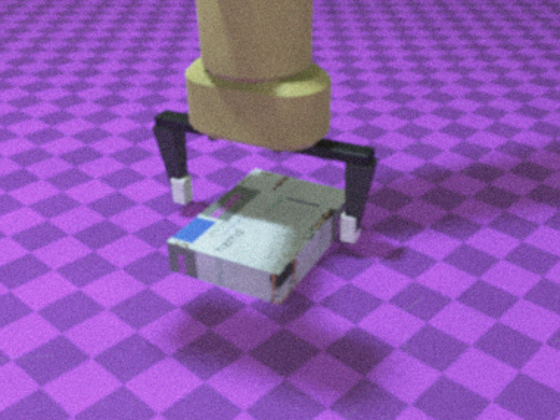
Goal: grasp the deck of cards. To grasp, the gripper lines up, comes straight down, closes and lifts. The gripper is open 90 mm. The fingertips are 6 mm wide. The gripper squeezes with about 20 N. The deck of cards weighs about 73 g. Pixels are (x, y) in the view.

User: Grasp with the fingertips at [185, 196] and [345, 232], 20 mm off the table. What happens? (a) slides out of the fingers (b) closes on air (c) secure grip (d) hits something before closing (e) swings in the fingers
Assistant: b
